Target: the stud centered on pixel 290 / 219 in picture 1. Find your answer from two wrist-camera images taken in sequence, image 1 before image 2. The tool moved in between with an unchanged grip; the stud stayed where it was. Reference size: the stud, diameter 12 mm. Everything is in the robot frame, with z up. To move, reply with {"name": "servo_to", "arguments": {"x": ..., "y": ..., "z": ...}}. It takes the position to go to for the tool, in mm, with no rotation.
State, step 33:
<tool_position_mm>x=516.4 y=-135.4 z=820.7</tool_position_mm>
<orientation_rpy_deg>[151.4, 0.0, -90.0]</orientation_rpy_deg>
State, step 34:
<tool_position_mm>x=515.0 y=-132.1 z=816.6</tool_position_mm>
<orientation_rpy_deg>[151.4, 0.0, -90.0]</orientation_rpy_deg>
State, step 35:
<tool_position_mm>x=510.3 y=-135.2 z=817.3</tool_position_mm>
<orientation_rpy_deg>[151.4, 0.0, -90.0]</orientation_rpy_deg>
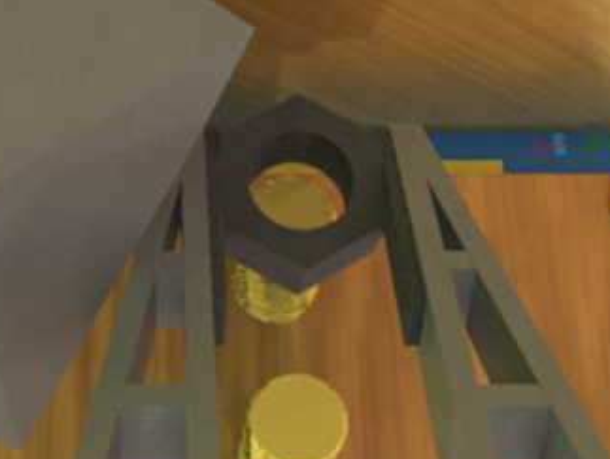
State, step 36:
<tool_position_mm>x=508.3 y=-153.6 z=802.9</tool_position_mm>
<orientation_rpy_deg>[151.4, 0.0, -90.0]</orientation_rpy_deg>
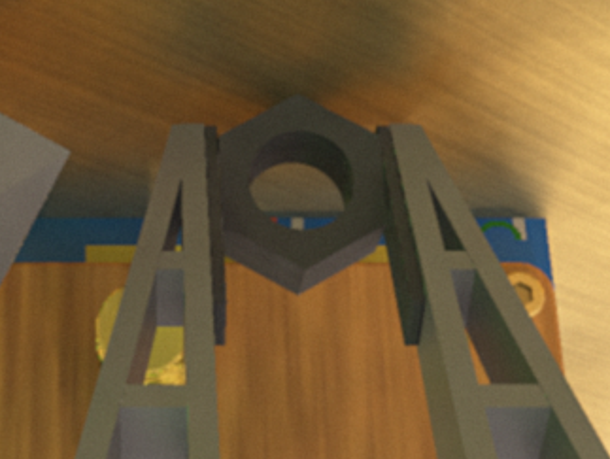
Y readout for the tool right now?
-153.6 mm

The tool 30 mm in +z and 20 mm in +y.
{"name": "servo_to", "arguments": {"x": 508.3, "y": -133.6, "z": 832.9}}

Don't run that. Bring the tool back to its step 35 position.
{"name": "servo_to", "arguments": {"x": 510.3, "y": -135.2, "z": 817.3}}
